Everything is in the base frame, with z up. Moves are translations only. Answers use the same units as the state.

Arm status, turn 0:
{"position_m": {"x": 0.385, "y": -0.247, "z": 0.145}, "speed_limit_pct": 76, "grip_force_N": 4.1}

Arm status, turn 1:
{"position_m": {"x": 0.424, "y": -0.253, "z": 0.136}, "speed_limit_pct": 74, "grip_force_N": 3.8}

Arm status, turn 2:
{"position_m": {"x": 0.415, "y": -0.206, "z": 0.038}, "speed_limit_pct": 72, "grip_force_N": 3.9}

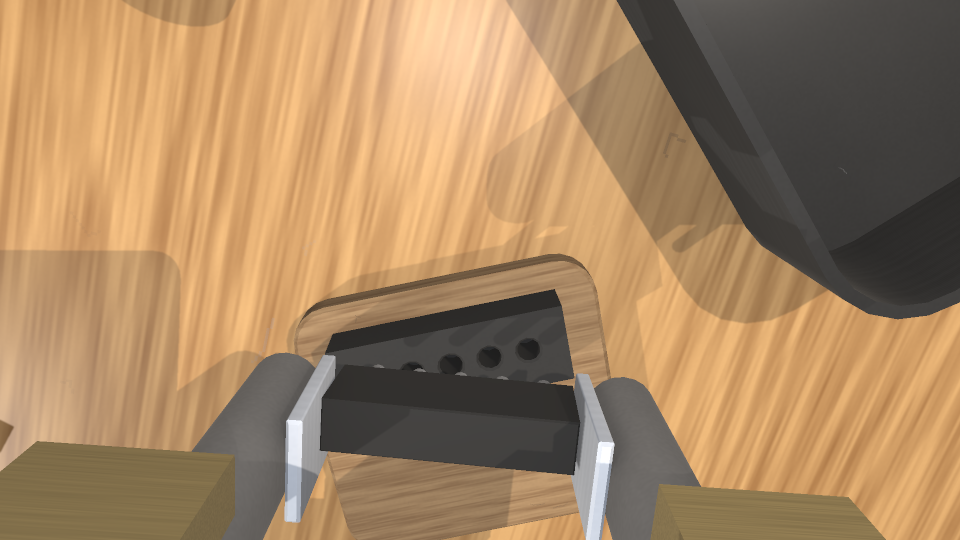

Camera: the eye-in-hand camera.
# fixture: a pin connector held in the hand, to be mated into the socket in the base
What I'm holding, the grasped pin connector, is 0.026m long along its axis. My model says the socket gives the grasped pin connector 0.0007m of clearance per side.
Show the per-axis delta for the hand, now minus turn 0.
{"x": 0.030, "y": 0.041, "z": -0.107}

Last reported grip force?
3.9 N
